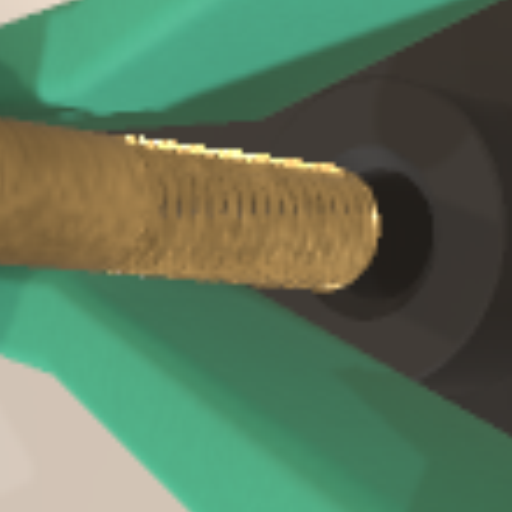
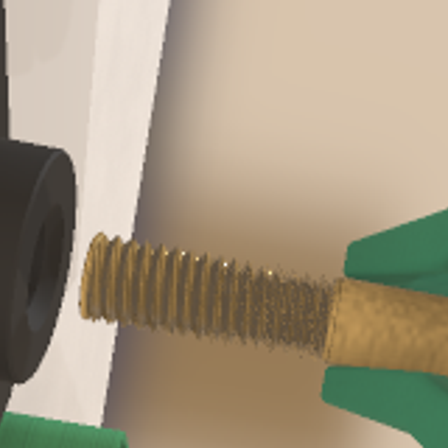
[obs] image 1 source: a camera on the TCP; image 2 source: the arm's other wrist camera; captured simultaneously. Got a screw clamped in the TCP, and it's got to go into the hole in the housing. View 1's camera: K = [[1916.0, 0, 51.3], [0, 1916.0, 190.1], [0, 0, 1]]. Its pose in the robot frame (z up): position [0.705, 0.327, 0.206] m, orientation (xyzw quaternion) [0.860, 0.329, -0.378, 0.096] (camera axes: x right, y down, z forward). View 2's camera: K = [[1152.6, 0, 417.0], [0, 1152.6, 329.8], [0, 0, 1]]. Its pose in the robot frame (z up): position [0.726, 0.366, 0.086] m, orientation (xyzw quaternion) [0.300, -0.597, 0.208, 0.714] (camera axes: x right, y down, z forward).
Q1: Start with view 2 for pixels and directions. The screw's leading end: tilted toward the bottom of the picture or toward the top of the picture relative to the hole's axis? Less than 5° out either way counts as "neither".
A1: neither
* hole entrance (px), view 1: (365, 232)
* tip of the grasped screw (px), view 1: (331, 229)
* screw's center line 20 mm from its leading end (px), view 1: (192, 213)
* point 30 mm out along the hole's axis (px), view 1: (157, 209)
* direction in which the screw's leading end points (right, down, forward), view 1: [0.71, 0.08, 0.70]
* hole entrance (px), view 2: (46, 267)
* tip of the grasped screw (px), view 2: (89, 275)
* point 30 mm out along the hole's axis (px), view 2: (276, 309)
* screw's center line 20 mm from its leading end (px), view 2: (243, 303)
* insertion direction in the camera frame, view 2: [-0.98, -0.18, -0.11]
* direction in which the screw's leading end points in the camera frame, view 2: [-0.98, -0.18, -0.11]
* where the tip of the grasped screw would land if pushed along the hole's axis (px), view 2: (46, 267)
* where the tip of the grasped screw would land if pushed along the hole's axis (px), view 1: (366, 233)
